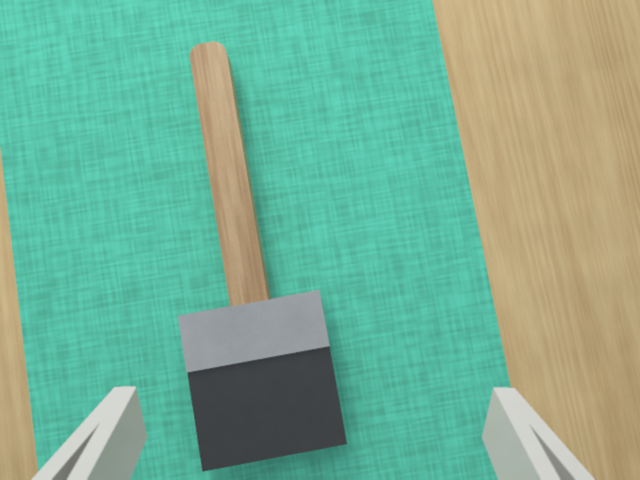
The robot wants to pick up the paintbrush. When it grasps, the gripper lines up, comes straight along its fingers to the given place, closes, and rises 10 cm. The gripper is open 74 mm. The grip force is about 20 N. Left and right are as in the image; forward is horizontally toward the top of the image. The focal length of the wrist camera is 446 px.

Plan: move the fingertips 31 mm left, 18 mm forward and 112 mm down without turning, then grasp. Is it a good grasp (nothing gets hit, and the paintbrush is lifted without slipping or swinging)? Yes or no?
Yes

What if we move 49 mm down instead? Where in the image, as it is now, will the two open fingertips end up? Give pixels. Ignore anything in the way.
(201, 366) and (429, 367)

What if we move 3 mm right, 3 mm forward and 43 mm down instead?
(205, 360) and (442, 361)

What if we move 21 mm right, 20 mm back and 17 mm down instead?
(248, 475) and (545, 475)
